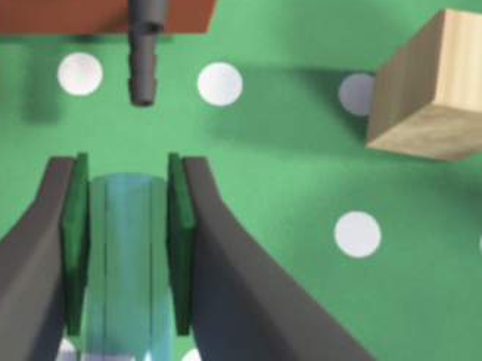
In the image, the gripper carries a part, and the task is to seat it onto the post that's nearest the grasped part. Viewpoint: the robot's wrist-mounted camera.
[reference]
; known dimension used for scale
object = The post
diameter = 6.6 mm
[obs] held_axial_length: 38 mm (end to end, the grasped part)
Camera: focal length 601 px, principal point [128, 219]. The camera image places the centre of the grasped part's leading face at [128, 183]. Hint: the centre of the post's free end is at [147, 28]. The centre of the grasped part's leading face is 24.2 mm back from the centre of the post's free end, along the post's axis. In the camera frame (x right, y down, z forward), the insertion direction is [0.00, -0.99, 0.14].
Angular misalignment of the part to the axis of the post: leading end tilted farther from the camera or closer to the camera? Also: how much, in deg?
Farther, 4 deg
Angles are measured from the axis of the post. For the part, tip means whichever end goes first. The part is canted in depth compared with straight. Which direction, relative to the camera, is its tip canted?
Away from the camera
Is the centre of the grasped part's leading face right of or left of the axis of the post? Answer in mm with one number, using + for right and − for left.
-3.0
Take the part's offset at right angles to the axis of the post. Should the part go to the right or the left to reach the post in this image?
The right
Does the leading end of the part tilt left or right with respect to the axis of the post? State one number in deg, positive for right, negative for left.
0
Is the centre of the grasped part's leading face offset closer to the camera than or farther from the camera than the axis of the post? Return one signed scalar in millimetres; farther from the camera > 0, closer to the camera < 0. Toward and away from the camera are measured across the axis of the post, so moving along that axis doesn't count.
2.2
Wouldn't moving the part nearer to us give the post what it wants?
Yes
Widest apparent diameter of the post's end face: 33 px
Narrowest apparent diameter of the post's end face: 15 px
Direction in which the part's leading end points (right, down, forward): [0.00, -0.98, 0.21]
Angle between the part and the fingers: 53 deg
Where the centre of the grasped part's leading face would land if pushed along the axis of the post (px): [128, 34]
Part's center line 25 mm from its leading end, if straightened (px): [128, 349]
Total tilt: 4 deg
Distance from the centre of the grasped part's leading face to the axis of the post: 3.8 mm
